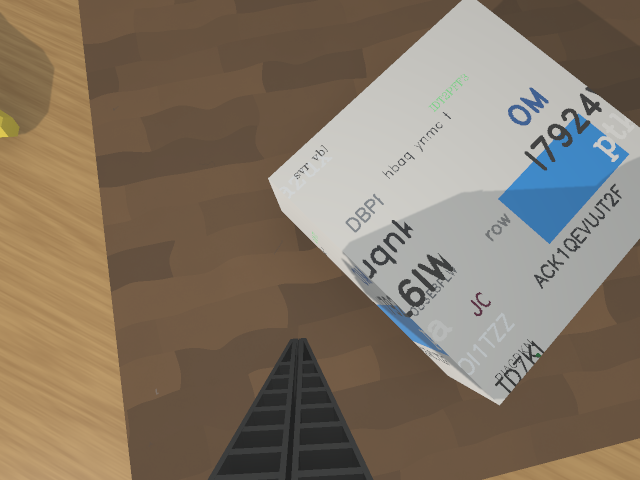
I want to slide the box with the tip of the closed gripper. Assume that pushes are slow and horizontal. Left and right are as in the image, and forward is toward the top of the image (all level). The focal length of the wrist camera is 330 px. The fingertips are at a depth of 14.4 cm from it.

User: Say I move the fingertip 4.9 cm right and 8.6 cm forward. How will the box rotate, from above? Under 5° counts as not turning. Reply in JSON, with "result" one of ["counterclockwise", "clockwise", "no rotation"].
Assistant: {"result": "clockwise"}

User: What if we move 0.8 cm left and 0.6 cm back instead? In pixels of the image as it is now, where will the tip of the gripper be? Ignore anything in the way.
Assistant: (280, 369)

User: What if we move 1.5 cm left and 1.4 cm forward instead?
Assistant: (265, 321)

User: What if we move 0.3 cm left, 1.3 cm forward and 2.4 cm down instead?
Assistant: (297, 320)
